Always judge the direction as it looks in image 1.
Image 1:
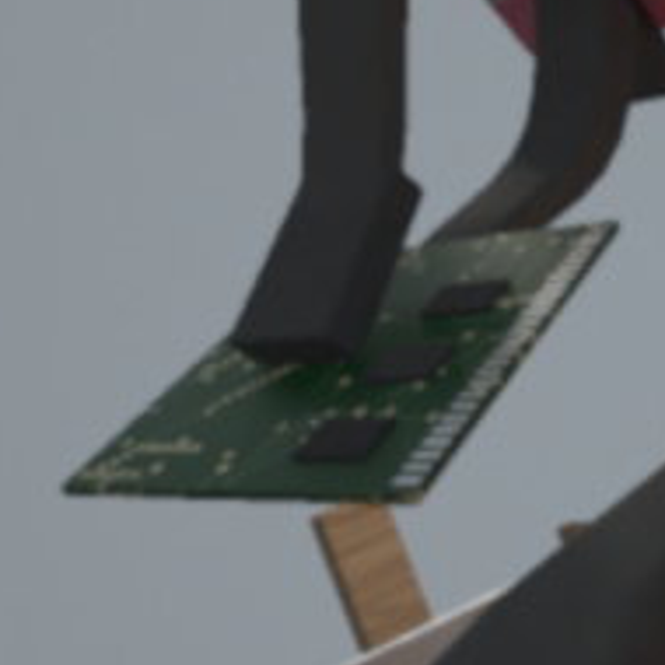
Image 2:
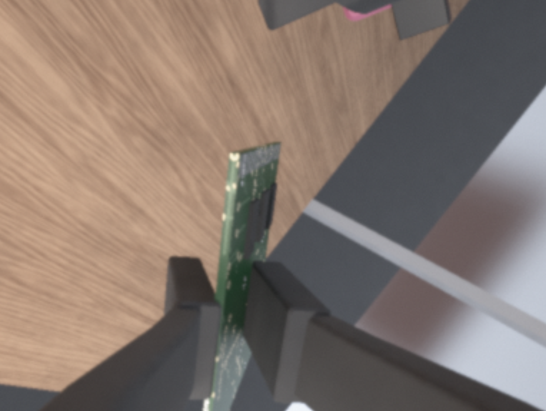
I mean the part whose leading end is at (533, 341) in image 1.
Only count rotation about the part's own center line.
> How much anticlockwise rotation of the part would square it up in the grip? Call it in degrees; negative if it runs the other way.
24
